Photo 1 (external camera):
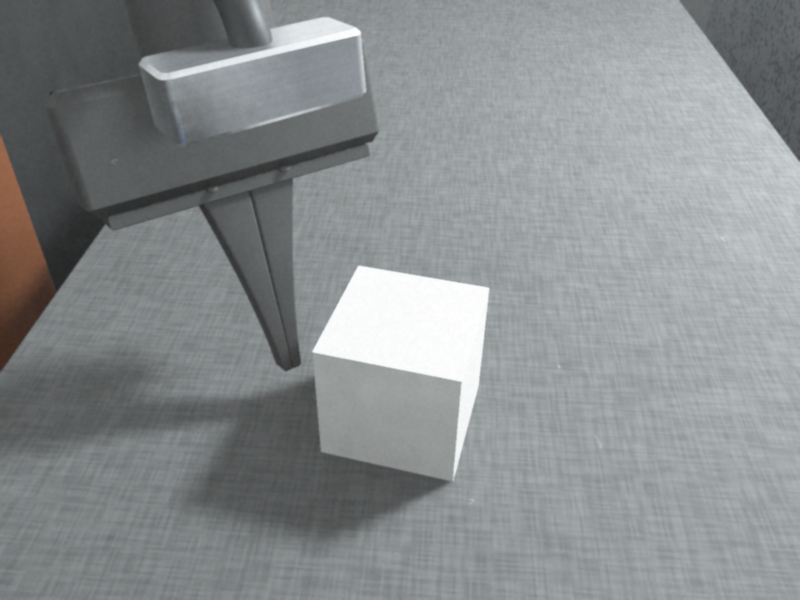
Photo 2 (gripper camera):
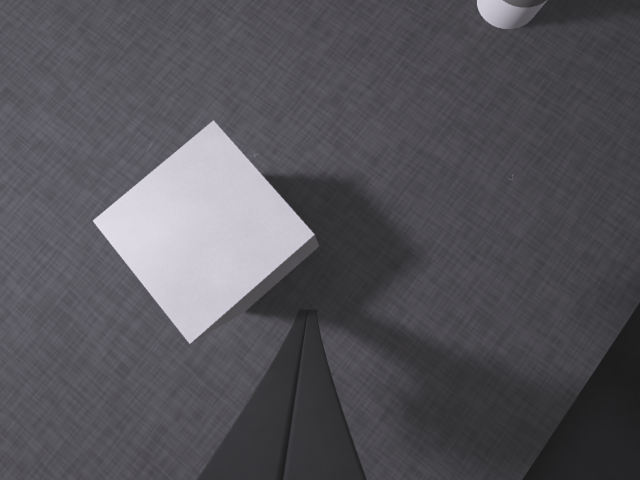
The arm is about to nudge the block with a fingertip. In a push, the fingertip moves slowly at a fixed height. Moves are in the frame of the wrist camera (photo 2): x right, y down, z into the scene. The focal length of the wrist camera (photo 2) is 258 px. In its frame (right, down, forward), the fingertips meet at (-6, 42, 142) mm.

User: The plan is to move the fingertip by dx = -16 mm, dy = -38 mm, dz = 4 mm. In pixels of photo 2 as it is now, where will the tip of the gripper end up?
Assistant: (280, 248)

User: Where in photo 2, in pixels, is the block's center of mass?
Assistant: (231, 236)

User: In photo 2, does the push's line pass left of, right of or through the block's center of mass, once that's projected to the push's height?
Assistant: Right of it

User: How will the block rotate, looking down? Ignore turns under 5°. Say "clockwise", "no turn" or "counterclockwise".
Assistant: counterclockwise

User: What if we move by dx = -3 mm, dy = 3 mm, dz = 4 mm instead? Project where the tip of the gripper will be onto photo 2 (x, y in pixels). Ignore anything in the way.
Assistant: (303, 320)

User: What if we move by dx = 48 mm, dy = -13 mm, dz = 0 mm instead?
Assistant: (396, 293)

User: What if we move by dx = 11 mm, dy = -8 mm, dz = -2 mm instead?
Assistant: (328, 304)
